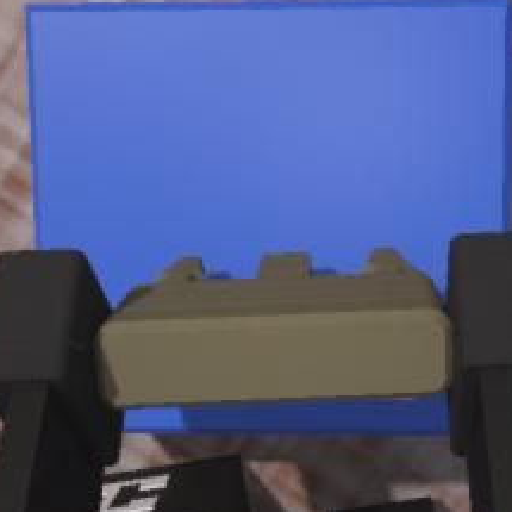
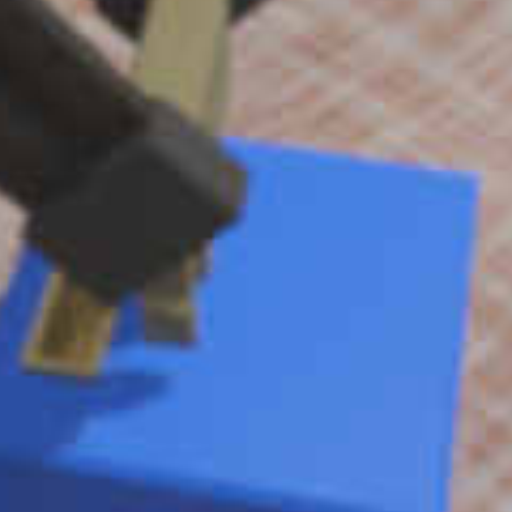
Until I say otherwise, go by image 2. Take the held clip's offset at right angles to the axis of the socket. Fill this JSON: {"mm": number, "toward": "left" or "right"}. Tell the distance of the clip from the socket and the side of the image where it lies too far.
{"mm": 14.8, "toward": "right"}

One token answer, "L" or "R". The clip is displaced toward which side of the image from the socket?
R

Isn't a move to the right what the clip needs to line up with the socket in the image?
No

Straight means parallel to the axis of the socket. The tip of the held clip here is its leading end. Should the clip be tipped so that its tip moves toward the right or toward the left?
Its tip should move toward the left.

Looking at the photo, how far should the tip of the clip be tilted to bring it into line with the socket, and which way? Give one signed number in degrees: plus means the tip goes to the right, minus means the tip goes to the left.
-5°

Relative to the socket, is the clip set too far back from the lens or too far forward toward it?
Too far forward toward the lens, 3.0 mm.

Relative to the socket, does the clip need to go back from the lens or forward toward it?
Back from the lens, 3.0 mm.

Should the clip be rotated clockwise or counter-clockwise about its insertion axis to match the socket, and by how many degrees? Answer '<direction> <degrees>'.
clockwise 2

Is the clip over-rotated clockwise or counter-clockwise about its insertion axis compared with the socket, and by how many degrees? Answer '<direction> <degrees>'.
counter-clockwise 2
